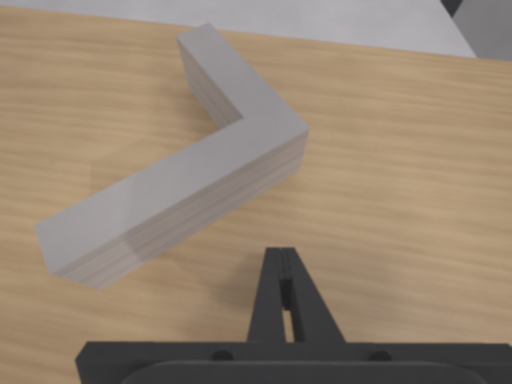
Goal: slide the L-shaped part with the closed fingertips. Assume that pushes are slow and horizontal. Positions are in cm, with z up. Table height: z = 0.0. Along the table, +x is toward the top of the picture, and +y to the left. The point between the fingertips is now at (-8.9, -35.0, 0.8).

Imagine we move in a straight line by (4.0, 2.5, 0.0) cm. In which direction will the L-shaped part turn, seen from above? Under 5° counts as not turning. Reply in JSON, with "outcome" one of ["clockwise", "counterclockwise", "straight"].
{"outcome": "straight"}
